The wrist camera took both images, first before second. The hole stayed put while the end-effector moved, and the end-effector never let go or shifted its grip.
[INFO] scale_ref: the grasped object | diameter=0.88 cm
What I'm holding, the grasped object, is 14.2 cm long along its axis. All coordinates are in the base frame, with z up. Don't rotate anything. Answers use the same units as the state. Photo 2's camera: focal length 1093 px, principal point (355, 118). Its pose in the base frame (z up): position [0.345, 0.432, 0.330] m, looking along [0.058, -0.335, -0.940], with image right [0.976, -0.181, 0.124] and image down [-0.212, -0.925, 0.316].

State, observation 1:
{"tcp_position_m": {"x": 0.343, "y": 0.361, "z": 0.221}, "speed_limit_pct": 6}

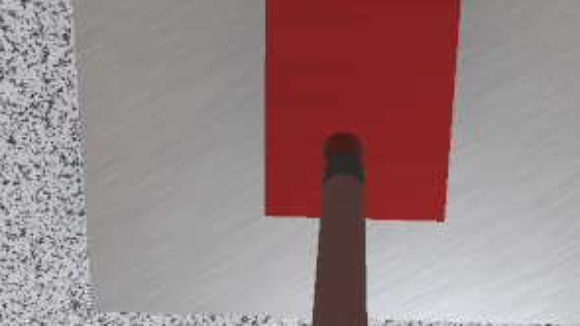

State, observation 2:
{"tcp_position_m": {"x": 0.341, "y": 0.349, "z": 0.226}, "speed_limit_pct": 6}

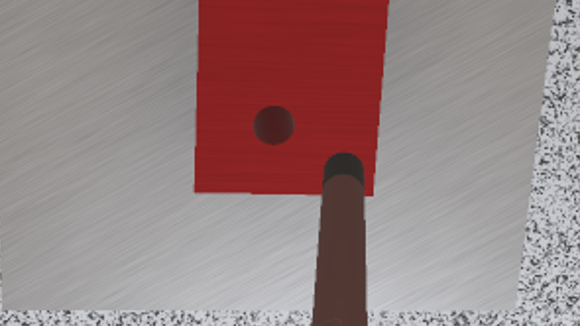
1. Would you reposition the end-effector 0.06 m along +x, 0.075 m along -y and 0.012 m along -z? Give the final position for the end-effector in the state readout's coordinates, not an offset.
{"x": 0.401, "y": 0.274, "z": 0.214}
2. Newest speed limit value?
6%
